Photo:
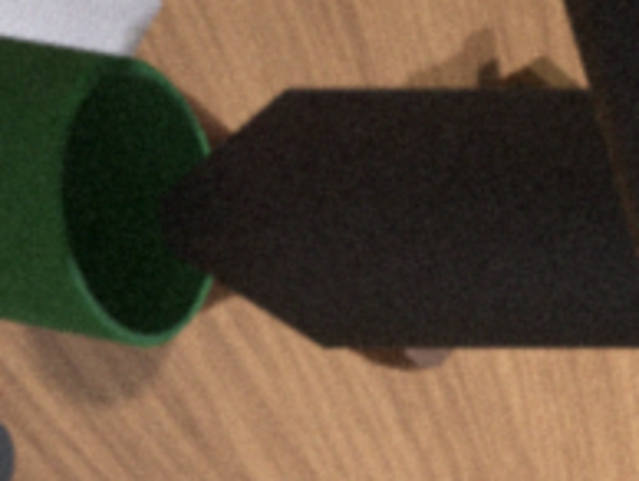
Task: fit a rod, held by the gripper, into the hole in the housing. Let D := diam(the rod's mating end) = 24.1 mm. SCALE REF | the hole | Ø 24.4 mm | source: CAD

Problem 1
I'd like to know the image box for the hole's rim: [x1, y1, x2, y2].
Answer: [61, 71, 215, 335]
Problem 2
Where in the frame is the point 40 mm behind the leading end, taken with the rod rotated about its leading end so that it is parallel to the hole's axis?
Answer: [543, 292]
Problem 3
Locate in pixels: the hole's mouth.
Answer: [145, 209]
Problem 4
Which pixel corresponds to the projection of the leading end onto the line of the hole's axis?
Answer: [164, 213]
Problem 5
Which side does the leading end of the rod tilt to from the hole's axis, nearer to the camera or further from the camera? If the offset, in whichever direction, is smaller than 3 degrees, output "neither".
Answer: Nearer
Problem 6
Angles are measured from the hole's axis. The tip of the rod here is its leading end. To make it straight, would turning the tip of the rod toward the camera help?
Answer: No
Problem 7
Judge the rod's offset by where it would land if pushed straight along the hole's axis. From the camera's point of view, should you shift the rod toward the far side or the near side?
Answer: The near side
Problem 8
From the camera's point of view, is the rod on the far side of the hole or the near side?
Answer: The far side
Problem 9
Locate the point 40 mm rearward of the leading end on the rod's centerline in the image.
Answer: [561, 224]
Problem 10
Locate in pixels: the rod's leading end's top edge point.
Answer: [166, 191]
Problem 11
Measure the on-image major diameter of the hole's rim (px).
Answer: 265 px
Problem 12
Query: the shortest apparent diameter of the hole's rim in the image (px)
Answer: 151 px
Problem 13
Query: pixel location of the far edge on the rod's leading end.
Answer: [184, 227]
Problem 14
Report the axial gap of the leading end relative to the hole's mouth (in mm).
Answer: 2.1 mm
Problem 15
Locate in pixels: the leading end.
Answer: [171, 224]
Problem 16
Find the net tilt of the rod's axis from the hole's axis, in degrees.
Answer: 14 degrees
